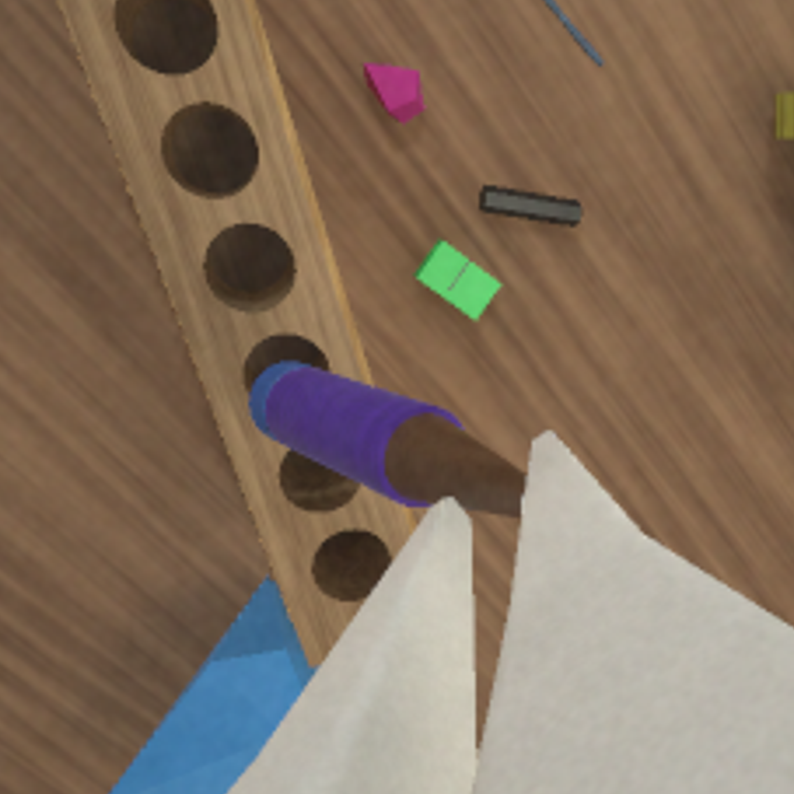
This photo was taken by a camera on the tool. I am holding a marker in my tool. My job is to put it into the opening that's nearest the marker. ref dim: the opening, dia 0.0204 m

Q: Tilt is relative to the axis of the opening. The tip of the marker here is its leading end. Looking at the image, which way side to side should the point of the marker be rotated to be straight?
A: Right
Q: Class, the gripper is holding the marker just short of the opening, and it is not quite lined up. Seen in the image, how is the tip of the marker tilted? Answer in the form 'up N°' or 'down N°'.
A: down 3°
